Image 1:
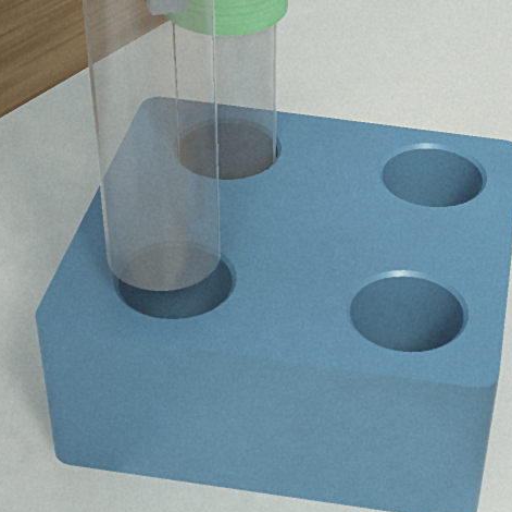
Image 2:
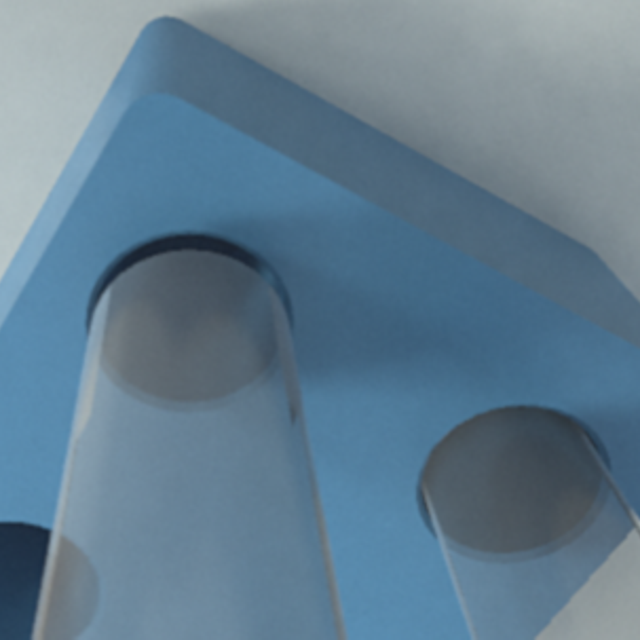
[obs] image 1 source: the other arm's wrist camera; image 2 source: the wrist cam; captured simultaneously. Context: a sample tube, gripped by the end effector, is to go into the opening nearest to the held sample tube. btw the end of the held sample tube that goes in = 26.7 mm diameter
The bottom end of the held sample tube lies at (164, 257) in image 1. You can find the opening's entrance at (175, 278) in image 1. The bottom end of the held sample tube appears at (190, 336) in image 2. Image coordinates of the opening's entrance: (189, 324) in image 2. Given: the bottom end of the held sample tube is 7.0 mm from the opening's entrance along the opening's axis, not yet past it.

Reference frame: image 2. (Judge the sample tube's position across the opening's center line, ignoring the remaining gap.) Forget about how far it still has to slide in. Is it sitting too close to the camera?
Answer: Yes
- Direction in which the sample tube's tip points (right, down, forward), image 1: [-0.06, 0.75, 0.65]
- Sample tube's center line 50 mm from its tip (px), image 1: (153, 76)
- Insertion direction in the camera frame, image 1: [-0.06, 0.75, 0.65]
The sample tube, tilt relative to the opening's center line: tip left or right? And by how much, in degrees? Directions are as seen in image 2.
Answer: 0 degrees
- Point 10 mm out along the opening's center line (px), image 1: (173, 246)
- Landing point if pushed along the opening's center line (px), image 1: (165, 280)
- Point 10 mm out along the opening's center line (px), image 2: (189, 364)
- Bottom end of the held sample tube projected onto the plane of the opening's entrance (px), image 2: (190, 309)
